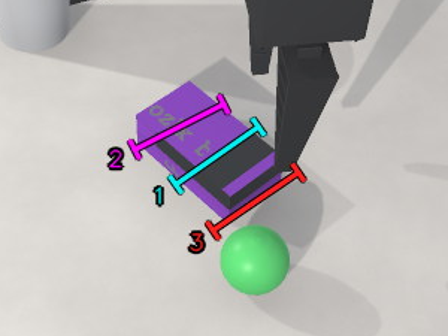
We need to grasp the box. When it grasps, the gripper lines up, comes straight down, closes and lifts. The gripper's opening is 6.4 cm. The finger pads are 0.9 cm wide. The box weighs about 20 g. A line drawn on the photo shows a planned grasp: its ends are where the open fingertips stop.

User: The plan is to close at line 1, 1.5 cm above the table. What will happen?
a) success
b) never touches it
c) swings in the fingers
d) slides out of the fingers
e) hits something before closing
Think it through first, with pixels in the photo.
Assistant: Open fingertips: (175, 184) and (258, 126)
Way in: clear.
The fingers overlap it by 1.1 cm from their tips.
Width at the pads: 4.0 cm
Once gripped, the pads press on it head-on.
Weight: about 20 g
Center of mass: (208, 150), 0.8 cm horizontally from the middle of where it's gripped
The pads can hold that.
Answer: a
